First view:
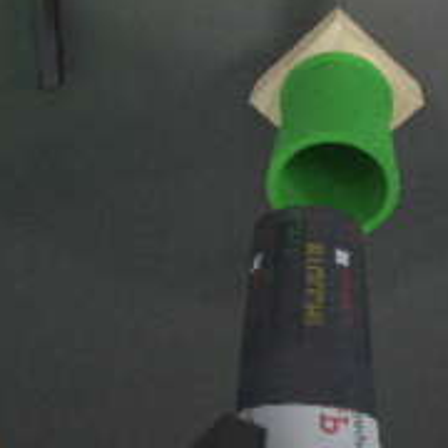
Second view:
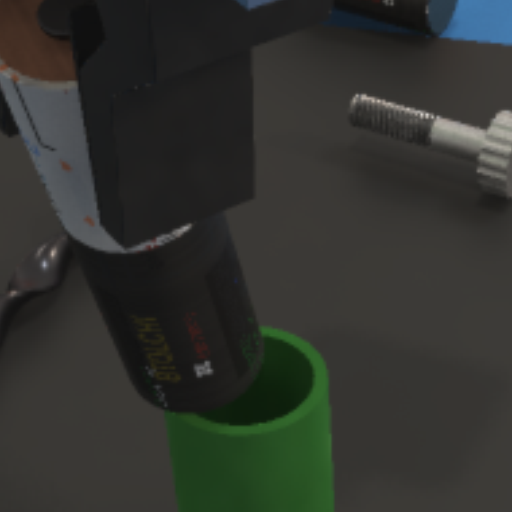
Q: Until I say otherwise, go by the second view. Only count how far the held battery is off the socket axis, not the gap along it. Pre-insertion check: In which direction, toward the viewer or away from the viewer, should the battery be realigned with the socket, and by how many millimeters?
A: Away from the viewer, 3 mm

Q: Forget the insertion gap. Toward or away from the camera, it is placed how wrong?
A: Too much toward the camera

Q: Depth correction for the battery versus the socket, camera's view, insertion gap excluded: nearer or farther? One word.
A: farther

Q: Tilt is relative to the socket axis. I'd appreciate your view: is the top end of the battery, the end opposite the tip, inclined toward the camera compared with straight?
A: Yes

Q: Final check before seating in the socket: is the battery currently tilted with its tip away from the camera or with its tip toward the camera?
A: It is tilted with its tip 15° away from the camera.

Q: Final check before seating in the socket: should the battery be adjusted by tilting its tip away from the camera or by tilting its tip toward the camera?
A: It should be adjusted by tilting its tip 15° toward the camera.

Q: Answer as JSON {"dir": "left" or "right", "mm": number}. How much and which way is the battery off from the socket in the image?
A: {"dir": "left", "mm": 7}

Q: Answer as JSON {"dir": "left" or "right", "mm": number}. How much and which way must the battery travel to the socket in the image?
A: {"dir": "right", "mm": 7}

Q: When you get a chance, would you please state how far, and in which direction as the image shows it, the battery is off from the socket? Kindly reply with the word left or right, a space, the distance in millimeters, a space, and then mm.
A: left 7 mm

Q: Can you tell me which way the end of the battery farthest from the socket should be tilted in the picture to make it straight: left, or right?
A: Right
